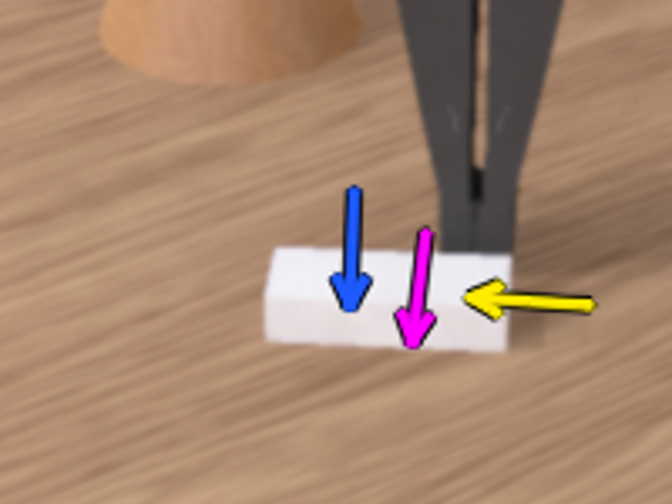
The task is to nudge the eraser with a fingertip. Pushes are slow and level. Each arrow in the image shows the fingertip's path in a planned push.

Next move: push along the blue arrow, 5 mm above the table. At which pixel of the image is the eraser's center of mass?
[388, 299]

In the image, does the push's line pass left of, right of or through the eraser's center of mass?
Left of it

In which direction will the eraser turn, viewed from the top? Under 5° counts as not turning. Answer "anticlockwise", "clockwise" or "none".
anticlockwise
